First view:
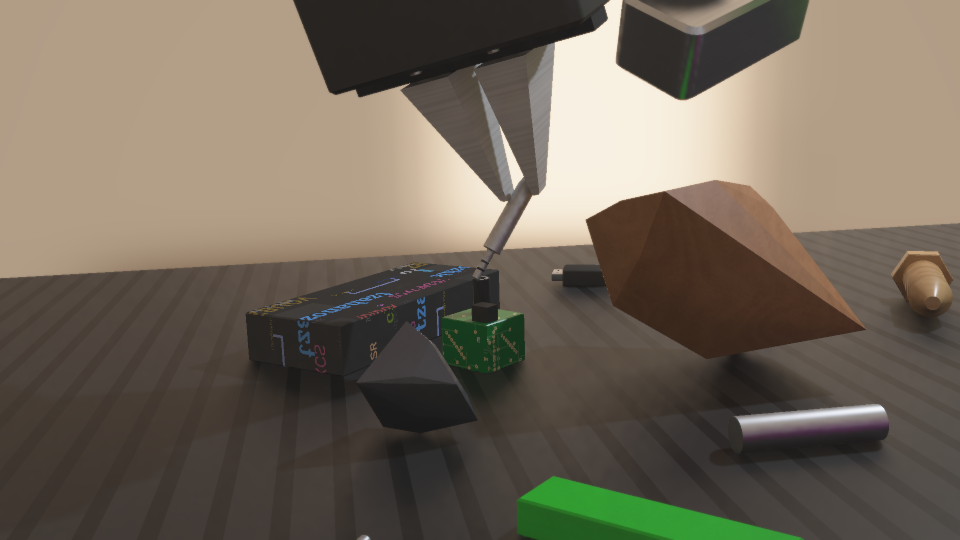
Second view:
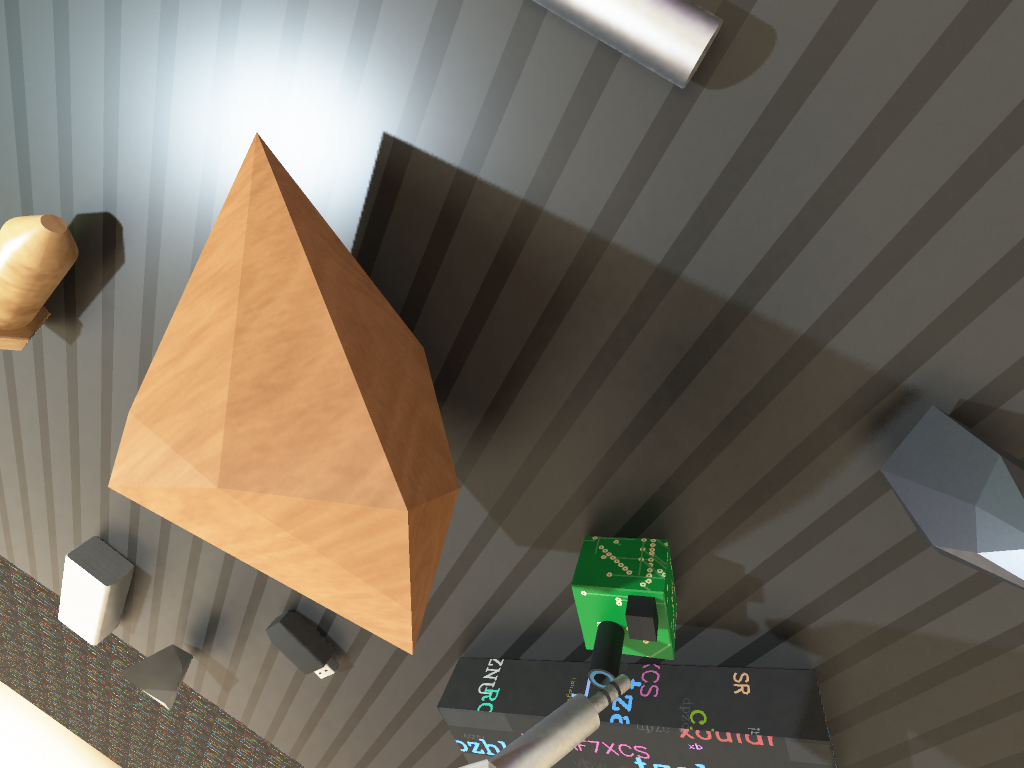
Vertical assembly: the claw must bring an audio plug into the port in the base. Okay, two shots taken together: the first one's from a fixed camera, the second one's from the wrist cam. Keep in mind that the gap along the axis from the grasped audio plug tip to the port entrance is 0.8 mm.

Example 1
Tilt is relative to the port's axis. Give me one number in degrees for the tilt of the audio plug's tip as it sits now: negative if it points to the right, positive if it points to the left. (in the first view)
+31°

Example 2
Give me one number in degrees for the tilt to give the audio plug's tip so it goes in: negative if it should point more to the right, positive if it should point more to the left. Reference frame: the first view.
-31°

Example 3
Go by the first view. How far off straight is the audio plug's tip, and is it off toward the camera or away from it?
16°, toward the camera

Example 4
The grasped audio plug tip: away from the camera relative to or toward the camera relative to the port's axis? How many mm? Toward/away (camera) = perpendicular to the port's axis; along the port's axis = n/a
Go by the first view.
toward, 6.5 mm
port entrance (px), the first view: (481, 278)
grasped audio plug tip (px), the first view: (475, 279)
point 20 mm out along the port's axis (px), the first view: (479, 231)
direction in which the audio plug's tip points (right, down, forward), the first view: [-0.48, 0.87, -0.09]
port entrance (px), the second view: (602, 679)
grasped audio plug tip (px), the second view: (626, 680)
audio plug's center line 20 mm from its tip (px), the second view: (568, 725)
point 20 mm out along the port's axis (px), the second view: (587, 761)
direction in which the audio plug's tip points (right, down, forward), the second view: [0.79, -0.18, 0.58]
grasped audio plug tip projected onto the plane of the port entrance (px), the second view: (627, 676)
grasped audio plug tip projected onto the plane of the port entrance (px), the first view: (475, 281)

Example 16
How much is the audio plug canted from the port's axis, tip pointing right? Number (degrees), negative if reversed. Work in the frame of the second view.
34
